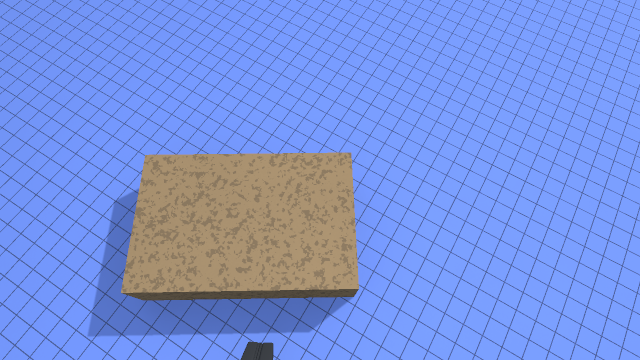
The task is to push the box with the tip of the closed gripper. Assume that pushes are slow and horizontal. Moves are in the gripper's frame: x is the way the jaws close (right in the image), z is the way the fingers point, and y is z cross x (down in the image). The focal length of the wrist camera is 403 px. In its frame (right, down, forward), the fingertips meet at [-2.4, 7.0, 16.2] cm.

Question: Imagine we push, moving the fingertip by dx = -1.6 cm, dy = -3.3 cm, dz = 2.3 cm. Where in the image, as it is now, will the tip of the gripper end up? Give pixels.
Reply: [233, 254]

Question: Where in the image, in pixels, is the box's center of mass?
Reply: [248, 225]

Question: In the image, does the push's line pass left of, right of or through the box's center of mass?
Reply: Left of it

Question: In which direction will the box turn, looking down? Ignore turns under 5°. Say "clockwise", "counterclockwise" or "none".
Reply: clockwise
